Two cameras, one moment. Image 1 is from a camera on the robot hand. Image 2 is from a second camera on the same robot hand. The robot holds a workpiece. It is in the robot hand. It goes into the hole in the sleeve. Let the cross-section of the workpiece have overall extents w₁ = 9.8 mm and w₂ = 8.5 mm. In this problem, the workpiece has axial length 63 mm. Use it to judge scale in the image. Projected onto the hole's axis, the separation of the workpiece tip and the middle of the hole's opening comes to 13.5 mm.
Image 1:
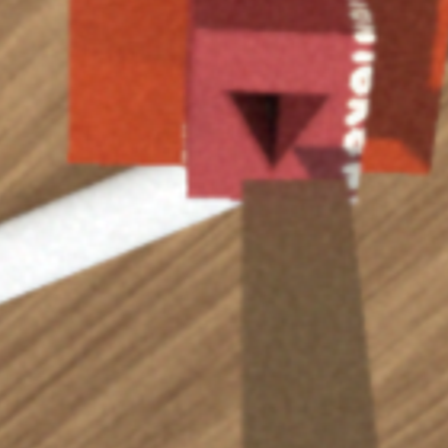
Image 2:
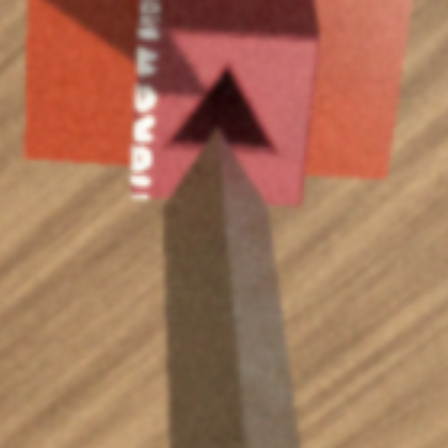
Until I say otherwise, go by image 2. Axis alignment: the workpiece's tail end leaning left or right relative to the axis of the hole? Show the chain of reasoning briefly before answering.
Tip at (215, 180)
30 mm back along its center line: (233, 389)
If it were straight, that would be at (218, 387)
The difference has a component of 15.2 px right
At about 13.31 px/mm, that's 15.2 / 13.31 = 1.1 mm
Its tail end leans asin(1.1 / 30) = 2° that way, so its tip points left
Final answer: right
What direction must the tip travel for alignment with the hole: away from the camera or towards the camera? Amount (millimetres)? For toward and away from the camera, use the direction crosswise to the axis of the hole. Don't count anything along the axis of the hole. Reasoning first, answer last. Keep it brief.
Image 2: tip at (215, 180), hole at (223, 121)
Image 1: tip at (294, 205), hole at (277, 121)
Let g be the gap along the axis, d the offset away from image 2's camera, and s the offset to the right in image 2
s ≈ -0.8 mm
In image 2 it looks 5.4 mm out along the axis: 0.49 g + 0.87 d = 5.4
In image 1 it looks 8.0 mm out along the axis: 0.5 g - 0.86 d - 0.07 s = 8.0
Solving: g = 13.5 mm, d = -1.4 mm
Final answer: 1.4 mm away
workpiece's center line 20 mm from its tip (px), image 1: (301, 335)
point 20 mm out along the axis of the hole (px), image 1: (290, 232)
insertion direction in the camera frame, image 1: [-0.03, -0.38, 0.92]
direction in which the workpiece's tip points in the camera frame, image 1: [0.01, -0.38, 0.93]
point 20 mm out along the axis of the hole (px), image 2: (225, 231)
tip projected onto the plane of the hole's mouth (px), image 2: (214, 109)
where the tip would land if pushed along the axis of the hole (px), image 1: (285, 133)
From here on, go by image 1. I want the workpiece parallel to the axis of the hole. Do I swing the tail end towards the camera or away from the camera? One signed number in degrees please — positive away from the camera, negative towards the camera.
+1
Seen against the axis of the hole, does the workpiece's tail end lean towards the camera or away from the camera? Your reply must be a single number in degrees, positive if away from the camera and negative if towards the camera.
-1
